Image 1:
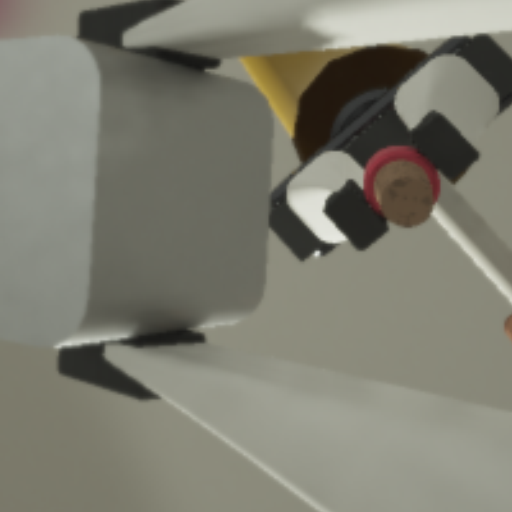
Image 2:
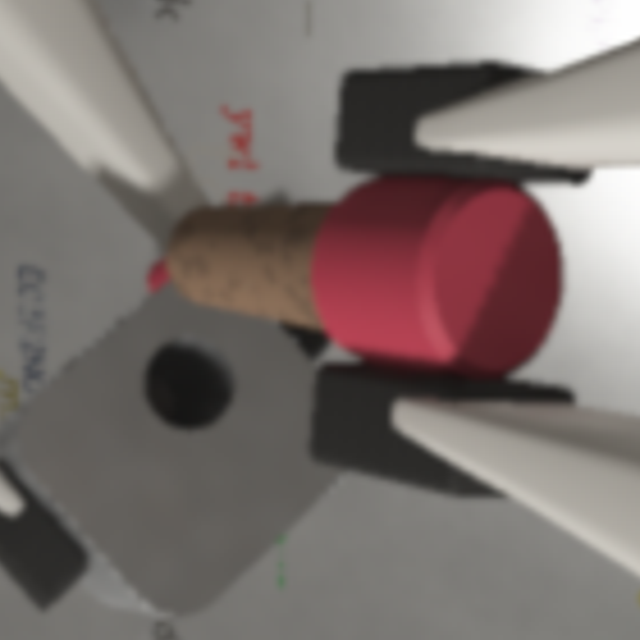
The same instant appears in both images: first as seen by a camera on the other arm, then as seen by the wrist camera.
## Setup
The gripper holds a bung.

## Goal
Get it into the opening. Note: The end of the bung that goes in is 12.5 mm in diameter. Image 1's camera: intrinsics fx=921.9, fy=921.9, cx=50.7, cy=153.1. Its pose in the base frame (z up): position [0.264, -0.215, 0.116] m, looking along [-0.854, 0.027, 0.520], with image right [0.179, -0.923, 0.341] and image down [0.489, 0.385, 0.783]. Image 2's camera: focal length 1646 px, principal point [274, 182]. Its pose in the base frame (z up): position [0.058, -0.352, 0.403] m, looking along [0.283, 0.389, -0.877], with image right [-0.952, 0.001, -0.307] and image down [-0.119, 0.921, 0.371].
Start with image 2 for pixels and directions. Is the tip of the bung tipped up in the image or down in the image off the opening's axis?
up

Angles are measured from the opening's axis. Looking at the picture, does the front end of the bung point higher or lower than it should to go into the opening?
higher

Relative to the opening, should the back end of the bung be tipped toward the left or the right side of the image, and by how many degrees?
Toward the left side, 21 degrees

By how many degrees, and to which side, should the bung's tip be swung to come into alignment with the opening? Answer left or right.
21 degrees, right

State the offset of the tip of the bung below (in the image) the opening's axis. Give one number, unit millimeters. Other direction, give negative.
-8.0

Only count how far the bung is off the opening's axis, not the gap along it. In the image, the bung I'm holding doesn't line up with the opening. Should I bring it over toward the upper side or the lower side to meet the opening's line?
lower
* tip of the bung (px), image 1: [407, 202]
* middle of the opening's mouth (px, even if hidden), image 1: [203, 172]
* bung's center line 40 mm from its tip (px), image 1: [399, 181]
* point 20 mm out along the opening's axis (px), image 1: [259, 178]
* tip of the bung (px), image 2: [208, 254]
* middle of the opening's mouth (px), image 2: [189, 383]
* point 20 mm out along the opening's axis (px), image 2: [221, 369]
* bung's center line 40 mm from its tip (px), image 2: [459, 276]
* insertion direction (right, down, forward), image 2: [-0.26, 0.21, 0.94]
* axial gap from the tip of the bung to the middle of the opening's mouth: 60.3 mm
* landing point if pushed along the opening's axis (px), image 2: [114, 325]
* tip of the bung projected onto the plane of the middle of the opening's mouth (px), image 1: [271, 191]
